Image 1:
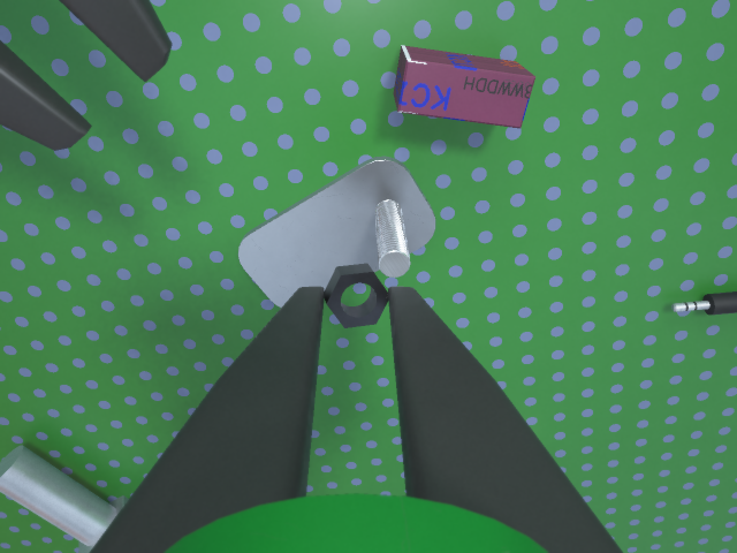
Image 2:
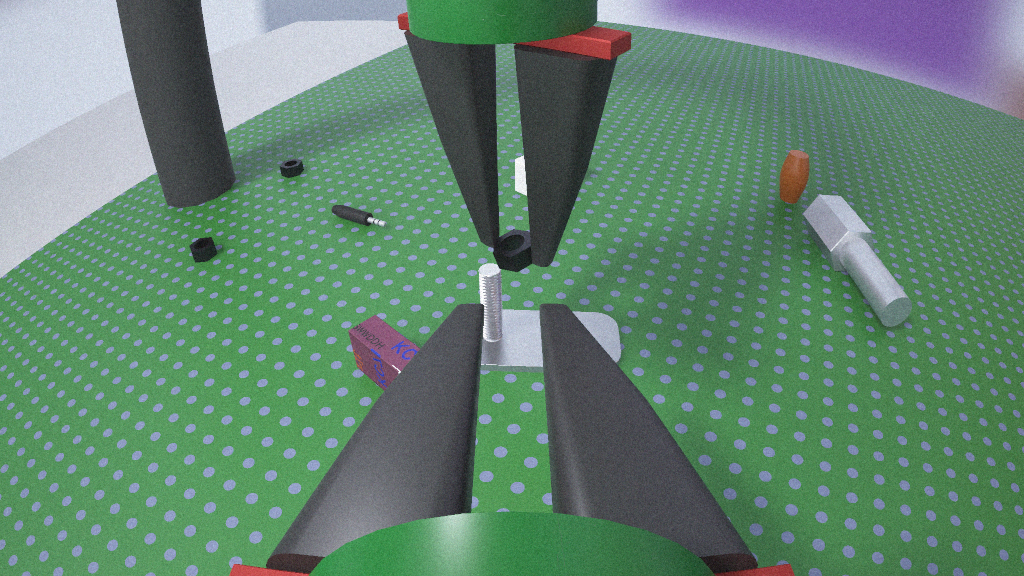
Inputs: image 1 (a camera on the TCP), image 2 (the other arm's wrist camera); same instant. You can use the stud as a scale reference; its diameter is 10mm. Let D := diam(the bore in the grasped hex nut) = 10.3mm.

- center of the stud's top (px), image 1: (394, 264)
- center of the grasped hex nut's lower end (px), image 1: (353, 290)
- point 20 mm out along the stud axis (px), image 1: (398, 301)
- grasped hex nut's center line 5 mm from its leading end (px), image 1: (356, 296)
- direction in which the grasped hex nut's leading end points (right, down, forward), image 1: [-0.18, -0.30, 0.94]
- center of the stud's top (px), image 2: (489, 269)
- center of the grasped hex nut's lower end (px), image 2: (518, 258)
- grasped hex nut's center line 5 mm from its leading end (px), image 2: (514, 249)
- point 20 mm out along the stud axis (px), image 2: (488, 229)
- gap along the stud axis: 8.6 mm
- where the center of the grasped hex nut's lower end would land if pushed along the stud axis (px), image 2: (518, 274)
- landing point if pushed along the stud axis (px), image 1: (353, 275)
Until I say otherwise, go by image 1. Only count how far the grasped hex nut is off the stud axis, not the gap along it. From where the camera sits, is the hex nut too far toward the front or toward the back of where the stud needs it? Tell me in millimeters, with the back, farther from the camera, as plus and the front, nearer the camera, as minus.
+2.9 mm
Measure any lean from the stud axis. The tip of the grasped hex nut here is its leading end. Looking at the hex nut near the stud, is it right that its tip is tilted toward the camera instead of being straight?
No
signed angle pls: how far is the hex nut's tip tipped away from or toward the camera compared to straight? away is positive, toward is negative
+12.7°
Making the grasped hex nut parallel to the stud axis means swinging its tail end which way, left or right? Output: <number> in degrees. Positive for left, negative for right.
11.2
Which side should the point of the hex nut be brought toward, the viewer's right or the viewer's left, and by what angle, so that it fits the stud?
The viewer's right, 11.2°
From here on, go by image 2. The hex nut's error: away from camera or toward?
Toward the camera.
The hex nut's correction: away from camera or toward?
Away from the camera.
